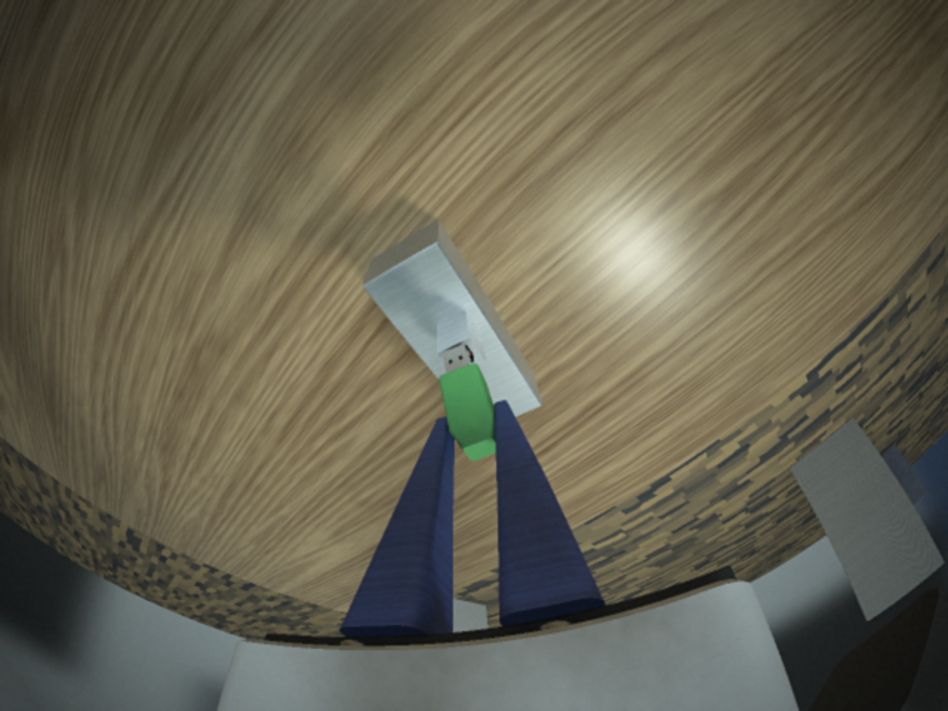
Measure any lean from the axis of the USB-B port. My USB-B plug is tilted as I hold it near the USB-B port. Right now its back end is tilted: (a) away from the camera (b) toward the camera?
a

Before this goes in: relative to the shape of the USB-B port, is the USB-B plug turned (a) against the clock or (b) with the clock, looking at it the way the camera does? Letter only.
b

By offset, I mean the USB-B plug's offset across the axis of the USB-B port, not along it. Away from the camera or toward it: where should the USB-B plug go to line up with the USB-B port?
Away from it

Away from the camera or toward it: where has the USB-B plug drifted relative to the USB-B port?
Toward it

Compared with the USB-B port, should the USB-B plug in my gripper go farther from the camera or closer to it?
It should go farther from the camera.

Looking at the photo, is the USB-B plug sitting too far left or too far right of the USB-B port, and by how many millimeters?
Too far left, 2 mm

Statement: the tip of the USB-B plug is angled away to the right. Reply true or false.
false
